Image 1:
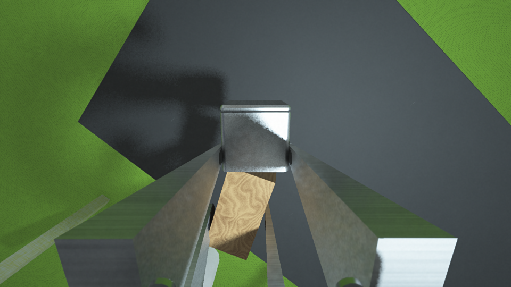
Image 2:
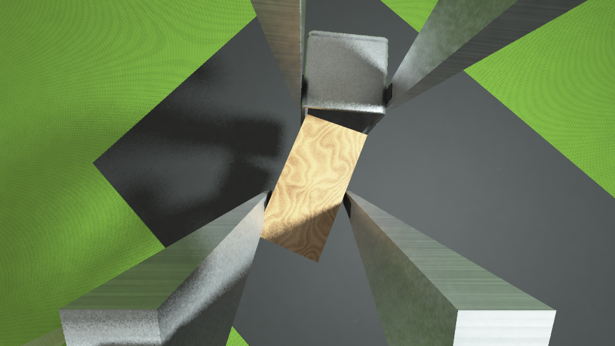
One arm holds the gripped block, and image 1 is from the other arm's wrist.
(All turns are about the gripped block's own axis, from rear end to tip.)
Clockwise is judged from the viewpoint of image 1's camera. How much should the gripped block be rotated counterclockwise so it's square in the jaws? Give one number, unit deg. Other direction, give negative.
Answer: 6
